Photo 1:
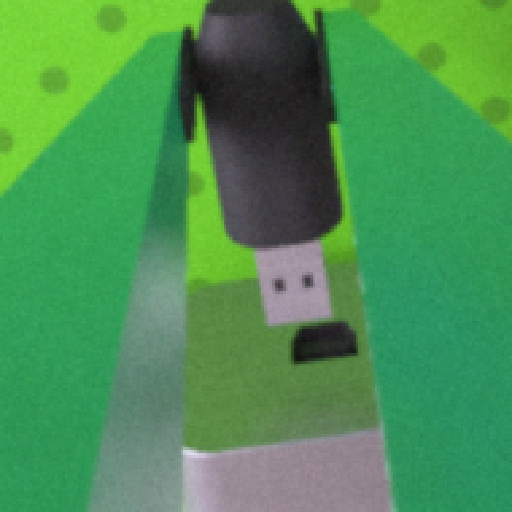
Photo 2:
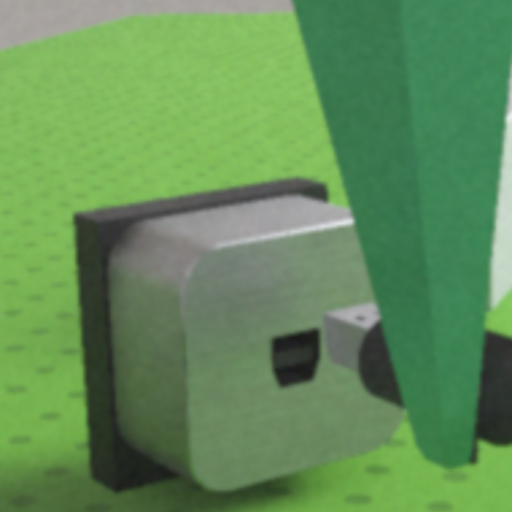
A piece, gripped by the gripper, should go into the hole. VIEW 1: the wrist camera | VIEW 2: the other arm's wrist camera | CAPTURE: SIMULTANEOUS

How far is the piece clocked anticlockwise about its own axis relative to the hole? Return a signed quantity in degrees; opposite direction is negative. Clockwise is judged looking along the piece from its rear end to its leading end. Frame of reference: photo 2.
0.0

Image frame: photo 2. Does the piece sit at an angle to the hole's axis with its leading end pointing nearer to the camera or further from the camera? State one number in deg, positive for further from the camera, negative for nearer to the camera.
0.6

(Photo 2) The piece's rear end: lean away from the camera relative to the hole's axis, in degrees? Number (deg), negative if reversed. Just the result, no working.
-0.6

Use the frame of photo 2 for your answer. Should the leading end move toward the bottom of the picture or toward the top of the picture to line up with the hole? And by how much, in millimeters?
Down, 6 mm

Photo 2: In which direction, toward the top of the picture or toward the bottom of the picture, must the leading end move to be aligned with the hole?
Down
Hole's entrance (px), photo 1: (323, 341)
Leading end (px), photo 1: (299, 305)
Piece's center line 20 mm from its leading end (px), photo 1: (274, 164)
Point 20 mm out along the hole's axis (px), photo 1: (299, 208)
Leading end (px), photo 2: (346, 333)
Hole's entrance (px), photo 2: (296, 358)
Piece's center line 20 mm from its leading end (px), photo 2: (438, 366)
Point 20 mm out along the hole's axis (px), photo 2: (381, 392)
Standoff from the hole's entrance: 10 mm
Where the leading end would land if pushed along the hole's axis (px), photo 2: (305, 318)
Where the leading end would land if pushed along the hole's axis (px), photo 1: (311, 370)

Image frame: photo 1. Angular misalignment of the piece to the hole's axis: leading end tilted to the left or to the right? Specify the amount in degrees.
Left, 0.7°

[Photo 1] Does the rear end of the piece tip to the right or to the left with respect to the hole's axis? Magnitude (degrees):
Right, 0.7°

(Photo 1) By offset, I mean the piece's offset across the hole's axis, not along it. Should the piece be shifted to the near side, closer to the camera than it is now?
No

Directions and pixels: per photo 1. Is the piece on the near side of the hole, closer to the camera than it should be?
Yes

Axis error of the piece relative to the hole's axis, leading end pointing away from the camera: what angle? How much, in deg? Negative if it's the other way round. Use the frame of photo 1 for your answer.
0.0
